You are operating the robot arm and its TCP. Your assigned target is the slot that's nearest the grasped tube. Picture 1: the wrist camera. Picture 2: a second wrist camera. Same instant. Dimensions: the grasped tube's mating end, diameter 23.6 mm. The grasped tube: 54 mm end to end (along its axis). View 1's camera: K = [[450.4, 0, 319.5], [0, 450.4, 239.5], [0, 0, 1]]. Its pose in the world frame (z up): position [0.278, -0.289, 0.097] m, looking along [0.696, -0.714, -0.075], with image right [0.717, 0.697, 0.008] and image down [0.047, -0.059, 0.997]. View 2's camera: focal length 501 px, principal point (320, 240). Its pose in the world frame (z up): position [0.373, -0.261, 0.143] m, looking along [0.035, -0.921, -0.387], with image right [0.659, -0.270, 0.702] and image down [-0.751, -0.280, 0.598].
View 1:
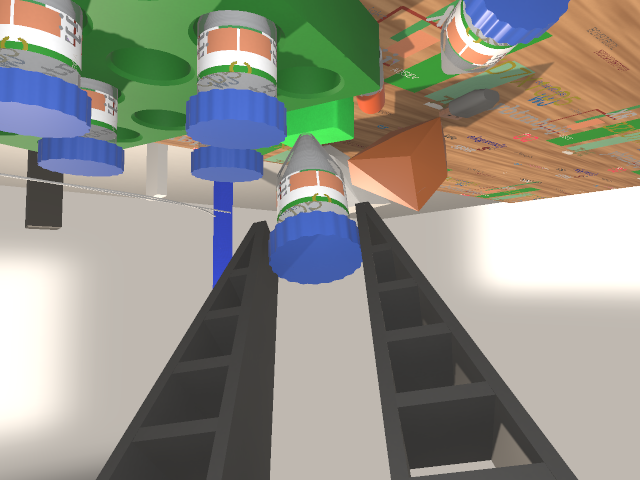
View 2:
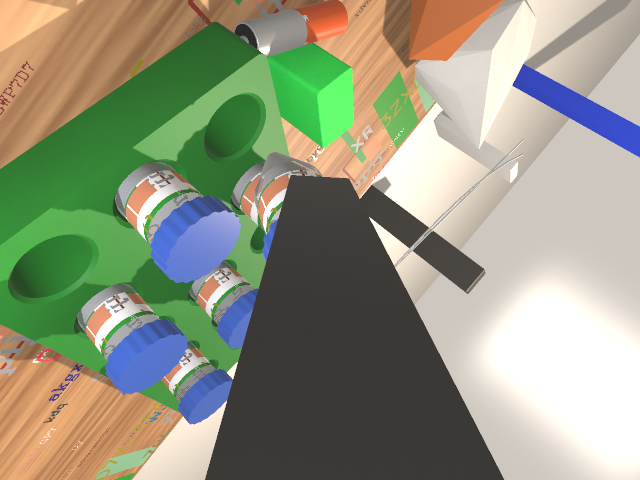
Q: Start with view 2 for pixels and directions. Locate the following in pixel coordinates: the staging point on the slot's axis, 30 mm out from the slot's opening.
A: (291, 173)
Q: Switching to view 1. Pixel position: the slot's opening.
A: (306, 83)
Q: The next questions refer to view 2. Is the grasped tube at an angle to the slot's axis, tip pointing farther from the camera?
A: Yes
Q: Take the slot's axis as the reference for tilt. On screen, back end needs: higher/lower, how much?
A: Higher, 14.2°
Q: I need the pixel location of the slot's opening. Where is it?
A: (236, 129)
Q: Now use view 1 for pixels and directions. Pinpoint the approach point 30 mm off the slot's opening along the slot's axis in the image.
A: (306, 162)
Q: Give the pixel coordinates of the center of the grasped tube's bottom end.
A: (306, 138)
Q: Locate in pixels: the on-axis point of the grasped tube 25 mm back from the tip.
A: (310, 189)
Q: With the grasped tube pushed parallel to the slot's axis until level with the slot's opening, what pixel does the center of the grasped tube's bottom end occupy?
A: (305, 84)
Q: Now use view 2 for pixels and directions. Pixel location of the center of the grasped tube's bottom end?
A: (274, 159)
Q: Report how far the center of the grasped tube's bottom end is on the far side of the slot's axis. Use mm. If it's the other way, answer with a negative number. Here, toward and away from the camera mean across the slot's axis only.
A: 0
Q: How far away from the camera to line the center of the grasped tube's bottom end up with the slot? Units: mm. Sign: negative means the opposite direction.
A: 0
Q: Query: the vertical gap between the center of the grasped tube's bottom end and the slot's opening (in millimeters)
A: 21
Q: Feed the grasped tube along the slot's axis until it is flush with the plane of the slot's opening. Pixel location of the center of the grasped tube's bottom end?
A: (236, 129)
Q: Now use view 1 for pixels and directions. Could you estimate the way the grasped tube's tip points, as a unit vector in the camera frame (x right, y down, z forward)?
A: [-0.08, -0.83, 0.56]
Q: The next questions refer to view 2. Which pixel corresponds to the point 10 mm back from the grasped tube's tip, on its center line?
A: (281, 174)
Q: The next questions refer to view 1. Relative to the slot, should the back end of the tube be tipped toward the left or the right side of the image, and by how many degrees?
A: Toward the left side, 3.4 degrees
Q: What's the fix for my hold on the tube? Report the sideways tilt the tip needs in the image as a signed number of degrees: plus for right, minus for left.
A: 3.4°
